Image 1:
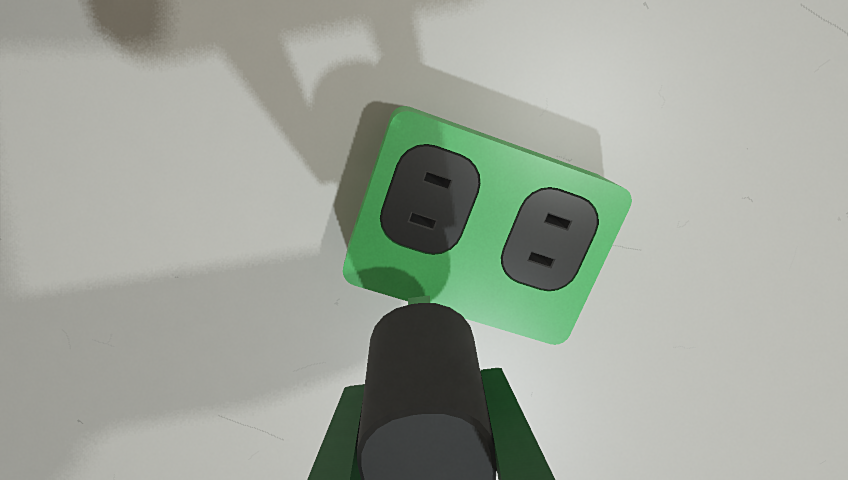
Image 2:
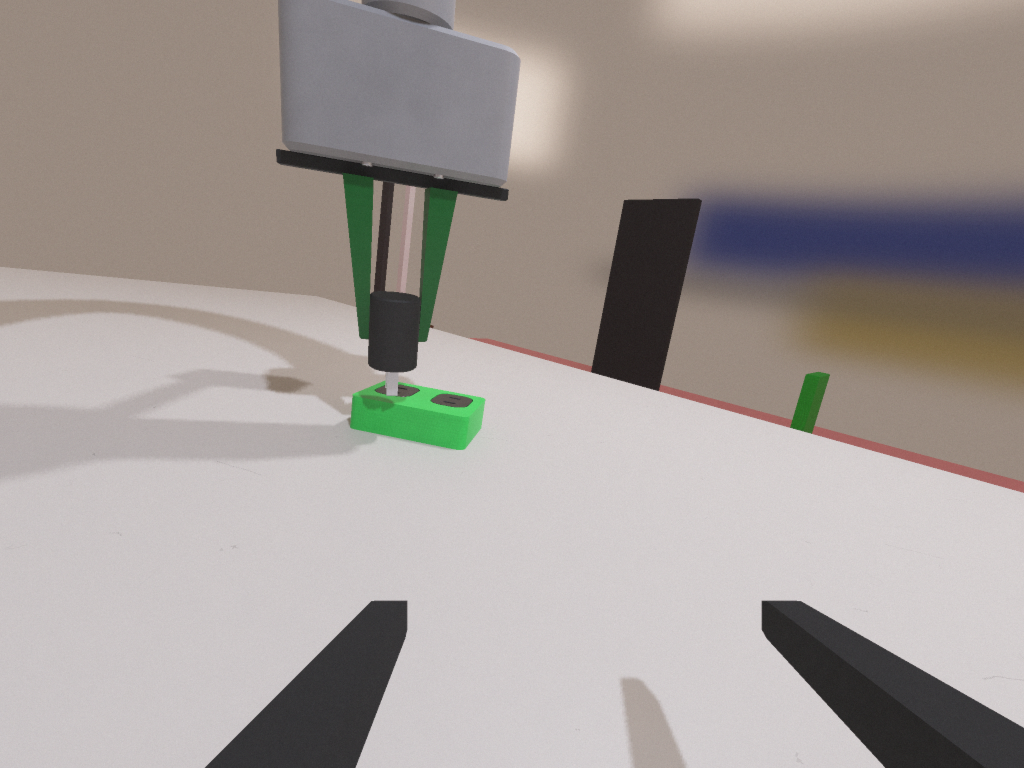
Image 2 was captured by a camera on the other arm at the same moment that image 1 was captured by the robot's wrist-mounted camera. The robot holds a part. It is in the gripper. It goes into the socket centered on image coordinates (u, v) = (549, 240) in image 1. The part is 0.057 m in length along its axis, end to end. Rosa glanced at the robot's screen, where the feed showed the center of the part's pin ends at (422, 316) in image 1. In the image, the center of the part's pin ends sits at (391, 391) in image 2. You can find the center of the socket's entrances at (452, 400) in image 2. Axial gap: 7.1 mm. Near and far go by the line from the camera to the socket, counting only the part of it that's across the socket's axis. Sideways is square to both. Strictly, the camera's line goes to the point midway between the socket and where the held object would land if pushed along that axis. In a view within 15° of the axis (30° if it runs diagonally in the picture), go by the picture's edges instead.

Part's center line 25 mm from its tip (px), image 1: (424, 369)
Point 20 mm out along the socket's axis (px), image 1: (570, 263)
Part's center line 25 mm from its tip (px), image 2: (393, 351)
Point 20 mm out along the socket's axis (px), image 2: (456, 371)
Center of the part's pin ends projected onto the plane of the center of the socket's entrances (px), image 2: (390, 403)
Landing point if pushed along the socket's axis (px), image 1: (420, 306)
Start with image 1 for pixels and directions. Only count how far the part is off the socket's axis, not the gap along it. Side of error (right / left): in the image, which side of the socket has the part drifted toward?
Left
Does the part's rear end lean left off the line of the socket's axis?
Yes
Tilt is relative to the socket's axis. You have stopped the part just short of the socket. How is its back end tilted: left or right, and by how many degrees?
Left, 5°
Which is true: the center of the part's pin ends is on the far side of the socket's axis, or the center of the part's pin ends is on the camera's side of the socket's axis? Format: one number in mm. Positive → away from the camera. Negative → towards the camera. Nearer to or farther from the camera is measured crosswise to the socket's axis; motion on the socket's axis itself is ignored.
+2.4
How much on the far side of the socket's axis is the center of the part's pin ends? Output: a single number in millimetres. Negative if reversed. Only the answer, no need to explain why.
+2.4
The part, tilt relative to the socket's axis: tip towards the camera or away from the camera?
Towards
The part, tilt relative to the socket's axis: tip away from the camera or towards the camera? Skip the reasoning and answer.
Towards
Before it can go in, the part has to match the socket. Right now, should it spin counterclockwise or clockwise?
clockwise
